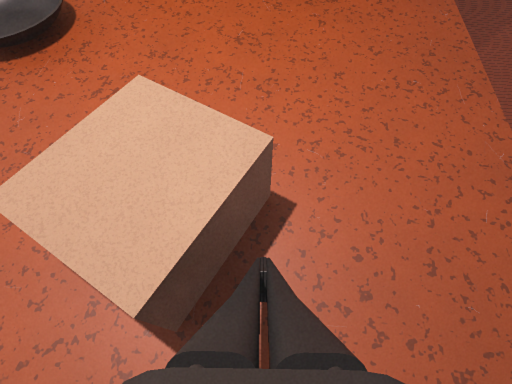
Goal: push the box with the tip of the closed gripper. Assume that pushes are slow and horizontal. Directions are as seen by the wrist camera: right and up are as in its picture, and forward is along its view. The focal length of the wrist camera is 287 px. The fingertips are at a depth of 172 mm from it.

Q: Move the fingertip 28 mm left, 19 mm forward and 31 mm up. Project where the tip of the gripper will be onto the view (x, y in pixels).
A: [221, 216]

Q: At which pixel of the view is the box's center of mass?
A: [156, 197]

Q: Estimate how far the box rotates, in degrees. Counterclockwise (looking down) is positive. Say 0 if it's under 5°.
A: 10

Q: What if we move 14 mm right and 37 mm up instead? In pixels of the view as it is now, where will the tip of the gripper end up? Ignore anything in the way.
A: [286, 208]

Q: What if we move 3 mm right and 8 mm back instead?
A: [269, 274]
